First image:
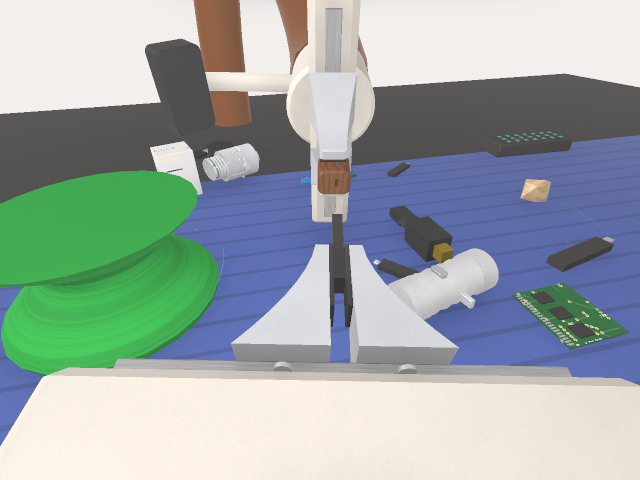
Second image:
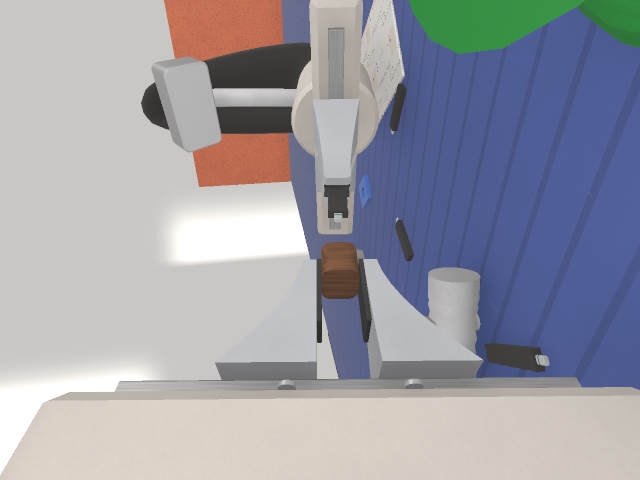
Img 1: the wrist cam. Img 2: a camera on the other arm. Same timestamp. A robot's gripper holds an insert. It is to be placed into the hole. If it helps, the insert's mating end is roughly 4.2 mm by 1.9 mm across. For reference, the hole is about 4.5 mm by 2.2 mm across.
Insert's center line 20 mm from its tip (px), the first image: (337, 246)
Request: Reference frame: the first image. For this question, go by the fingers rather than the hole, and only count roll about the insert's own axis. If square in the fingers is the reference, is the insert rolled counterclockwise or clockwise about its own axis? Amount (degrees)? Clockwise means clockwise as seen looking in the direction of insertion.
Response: Unclear from this view: probably between 6° clockwise and 22° counterclockwise. I'd look again from closer, or from another side.
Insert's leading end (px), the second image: (338, 220)
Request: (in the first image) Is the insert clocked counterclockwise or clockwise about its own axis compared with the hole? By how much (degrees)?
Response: Unclear from this view: somewhere between 22° clockwise and 6° counterclockwise. I'd look again from closer, or from another side.
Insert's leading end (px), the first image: (336, 215)
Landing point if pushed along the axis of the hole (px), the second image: (340, 256)
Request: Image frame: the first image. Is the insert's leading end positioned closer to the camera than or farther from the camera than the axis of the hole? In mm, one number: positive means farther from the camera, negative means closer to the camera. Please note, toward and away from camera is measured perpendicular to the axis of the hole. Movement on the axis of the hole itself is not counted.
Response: 1.6
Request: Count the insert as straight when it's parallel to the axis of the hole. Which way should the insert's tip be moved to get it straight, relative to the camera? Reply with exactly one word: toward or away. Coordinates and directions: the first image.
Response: away
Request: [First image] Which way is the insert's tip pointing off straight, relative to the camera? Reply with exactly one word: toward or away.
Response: toward
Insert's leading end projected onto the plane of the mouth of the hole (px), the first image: (335, 185)
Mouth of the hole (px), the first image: (337, 183)
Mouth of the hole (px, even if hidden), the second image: (336, 258)
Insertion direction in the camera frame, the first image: [0.01, -0.67, 0.74]
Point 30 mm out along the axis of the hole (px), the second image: (334, 215)
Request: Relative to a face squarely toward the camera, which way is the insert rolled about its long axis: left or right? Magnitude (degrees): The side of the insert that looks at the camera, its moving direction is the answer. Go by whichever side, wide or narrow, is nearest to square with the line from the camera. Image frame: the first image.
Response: Can't tell exactly from this view: somewhere between 6° left and 27° right. I'd look again from closer, or from another side.
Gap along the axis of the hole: 24.6 mm
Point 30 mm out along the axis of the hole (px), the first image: (339, 220)
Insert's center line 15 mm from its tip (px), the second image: (337, 202)
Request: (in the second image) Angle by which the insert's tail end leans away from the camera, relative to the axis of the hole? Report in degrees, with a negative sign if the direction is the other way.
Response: 0
